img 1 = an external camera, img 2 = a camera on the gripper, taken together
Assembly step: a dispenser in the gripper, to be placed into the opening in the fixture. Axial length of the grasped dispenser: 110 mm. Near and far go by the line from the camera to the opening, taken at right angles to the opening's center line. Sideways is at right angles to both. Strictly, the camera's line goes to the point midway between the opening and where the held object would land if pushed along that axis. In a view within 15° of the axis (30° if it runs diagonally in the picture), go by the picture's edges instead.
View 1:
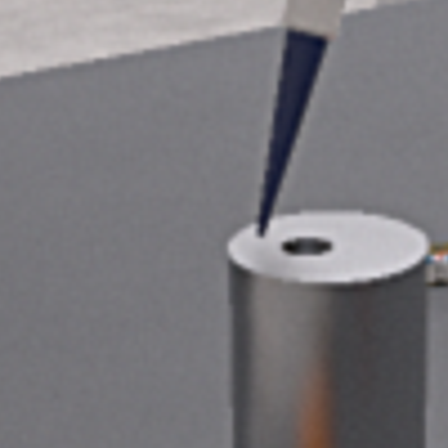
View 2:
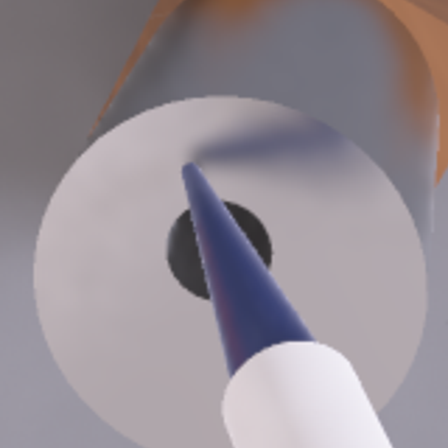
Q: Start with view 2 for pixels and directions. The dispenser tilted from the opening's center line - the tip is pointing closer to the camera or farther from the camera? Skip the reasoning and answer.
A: Closer

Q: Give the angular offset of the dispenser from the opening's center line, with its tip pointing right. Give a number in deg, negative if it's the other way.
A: -21.0

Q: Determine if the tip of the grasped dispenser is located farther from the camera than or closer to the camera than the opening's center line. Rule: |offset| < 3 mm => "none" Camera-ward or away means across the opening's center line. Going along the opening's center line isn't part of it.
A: Closer

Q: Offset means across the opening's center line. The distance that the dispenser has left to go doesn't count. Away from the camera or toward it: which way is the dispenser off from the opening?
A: toward

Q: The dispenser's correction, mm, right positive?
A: 6 mm

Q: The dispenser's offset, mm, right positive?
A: -6 mm
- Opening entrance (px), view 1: (307, 246)
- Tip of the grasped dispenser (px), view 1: (260, 236)
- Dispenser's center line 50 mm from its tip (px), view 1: (310, 22)
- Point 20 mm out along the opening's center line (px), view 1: (306, 164)
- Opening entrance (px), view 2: (219, 251)
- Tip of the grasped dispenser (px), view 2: (190, 170)
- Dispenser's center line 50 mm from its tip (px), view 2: (294, 409)
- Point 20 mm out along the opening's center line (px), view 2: (198, 310)
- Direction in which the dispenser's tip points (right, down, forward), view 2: [-0.27, -0.55, 0.79]
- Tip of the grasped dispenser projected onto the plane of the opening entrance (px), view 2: (193, 163)
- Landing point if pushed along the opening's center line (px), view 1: (260, 248)
